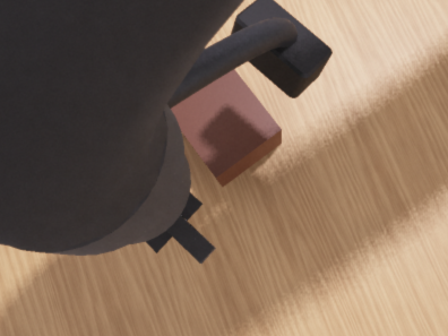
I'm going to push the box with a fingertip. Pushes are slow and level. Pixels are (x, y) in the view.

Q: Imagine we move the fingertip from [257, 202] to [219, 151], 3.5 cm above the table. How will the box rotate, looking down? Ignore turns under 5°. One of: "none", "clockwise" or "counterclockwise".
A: clockwise
